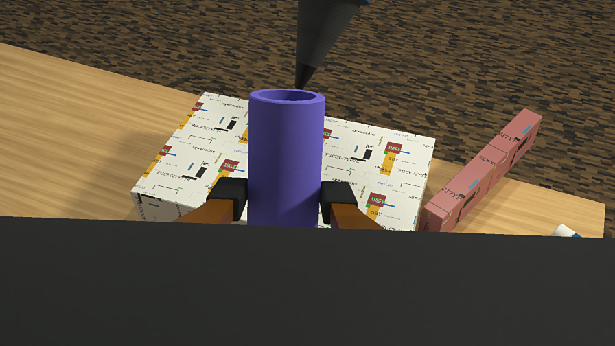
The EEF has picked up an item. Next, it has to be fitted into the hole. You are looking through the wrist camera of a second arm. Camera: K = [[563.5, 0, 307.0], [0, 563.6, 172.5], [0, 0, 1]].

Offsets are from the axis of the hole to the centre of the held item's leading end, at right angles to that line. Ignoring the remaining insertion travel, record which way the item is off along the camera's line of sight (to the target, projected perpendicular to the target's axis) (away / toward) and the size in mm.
Toward, 42.6 mm
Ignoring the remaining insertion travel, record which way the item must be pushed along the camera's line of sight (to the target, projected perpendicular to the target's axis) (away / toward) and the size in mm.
Away, 42.6 mm
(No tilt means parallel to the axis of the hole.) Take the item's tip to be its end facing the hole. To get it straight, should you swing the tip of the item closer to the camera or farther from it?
farther
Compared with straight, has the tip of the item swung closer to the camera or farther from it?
closer
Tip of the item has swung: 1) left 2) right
1
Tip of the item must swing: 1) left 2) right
2
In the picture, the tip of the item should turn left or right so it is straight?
right
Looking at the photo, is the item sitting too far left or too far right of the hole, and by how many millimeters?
Too far right, 2.7 mm
